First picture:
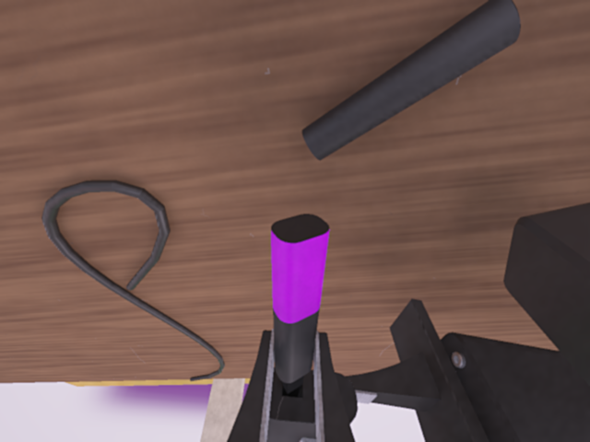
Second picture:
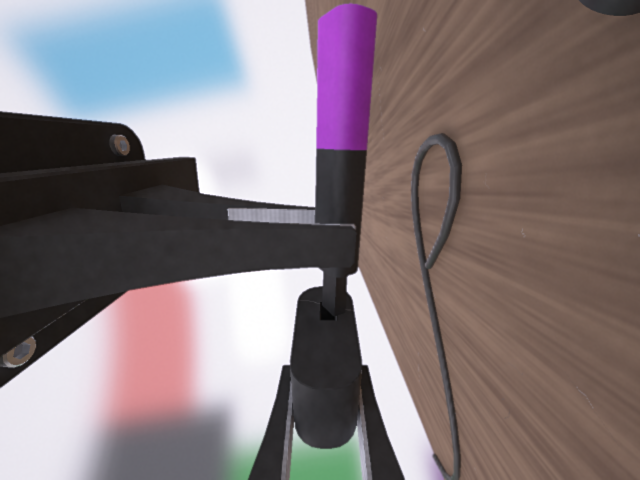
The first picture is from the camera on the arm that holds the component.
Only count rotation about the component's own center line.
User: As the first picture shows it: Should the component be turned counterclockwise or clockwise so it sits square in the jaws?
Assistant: Clockwise
